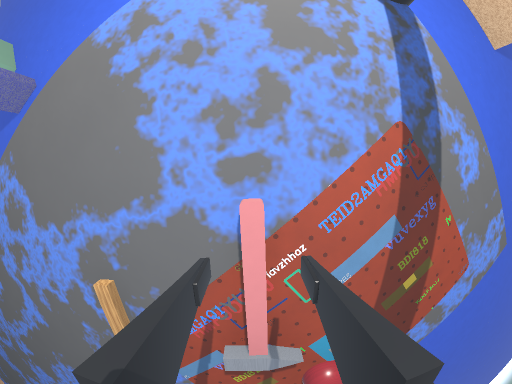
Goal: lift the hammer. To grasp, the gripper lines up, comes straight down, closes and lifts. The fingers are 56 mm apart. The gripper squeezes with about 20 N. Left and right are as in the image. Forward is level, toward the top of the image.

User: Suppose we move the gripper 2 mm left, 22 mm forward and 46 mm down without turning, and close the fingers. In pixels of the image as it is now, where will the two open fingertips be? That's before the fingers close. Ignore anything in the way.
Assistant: (216, 217) and (287, 216)

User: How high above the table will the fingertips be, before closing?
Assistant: 18 mm

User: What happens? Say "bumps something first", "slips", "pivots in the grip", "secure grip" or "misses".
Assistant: misses

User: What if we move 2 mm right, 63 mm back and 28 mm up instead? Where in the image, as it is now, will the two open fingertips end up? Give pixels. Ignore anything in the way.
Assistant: (215, 368) and (303, 366)

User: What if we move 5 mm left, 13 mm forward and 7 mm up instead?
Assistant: (199, 251) and (296, 250)

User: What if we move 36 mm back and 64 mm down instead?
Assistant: (224, 273) and (285, 272)

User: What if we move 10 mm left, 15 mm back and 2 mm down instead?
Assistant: (198, 284) and (283, 284)
